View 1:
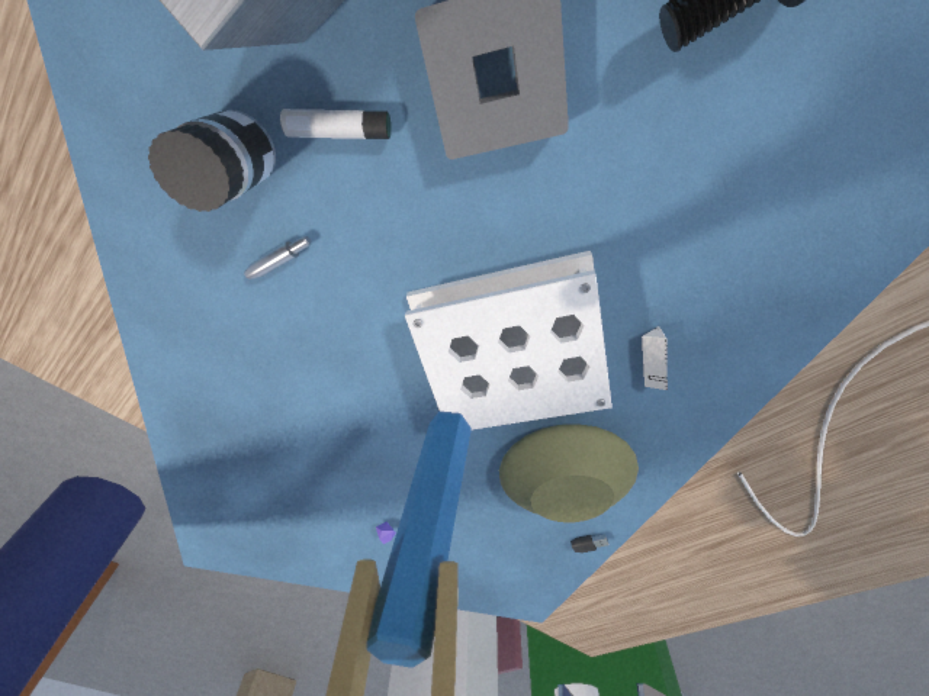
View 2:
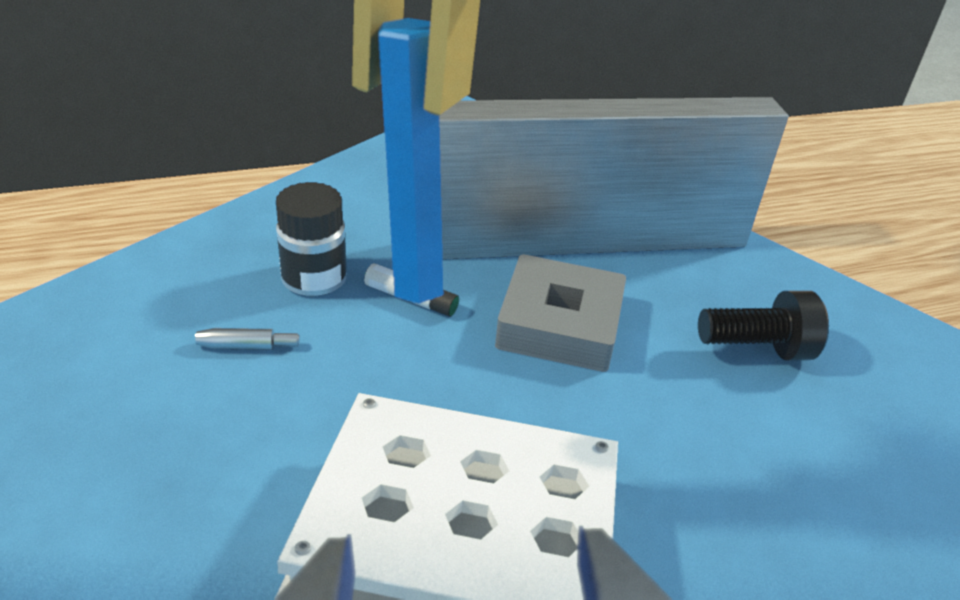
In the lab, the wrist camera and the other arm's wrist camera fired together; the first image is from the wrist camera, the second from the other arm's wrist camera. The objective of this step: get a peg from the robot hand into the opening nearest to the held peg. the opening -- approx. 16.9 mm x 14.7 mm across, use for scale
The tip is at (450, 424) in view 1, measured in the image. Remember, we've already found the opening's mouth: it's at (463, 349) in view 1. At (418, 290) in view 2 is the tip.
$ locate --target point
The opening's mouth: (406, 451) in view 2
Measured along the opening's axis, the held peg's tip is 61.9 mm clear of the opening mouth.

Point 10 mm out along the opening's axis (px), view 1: (462, 359)
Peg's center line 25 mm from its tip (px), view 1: (438, 475)
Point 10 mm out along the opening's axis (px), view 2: (408, 428)
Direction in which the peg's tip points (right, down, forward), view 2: [-0.01, 0.83, 0.56]
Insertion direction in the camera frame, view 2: [-0.09, 0.84, 0.53]
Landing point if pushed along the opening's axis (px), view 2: (408, 447)
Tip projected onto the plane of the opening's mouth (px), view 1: (462, 345)

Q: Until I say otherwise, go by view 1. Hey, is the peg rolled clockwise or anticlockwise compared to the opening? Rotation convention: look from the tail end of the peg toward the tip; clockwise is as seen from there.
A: Clockwise

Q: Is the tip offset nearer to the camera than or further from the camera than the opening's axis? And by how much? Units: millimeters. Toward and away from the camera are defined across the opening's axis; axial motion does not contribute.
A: 2 mm nearer

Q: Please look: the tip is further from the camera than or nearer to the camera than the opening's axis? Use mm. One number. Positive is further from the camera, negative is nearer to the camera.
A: -2

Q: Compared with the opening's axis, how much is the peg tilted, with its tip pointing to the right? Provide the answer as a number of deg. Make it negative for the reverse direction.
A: 3.2

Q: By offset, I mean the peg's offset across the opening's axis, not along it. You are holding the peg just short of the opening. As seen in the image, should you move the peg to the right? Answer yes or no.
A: Yes

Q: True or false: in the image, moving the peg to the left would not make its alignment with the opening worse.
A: False

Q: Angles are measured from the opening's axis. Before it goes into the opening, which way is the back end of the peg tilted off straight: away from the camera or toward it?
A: The back end is tilted 4.2° away from the camera.

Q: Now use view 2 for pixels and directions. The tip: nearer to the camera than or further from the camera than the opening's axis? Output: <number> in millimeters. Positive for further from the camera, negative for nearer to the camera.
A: 2

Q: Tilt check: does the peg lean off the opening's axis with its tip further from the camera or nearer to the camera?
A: Further

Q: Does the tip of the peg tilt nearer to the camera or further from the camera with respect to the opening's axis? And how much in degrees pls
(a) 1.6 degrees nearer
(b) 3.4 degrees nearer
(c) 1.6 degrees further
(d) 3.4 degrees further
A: c
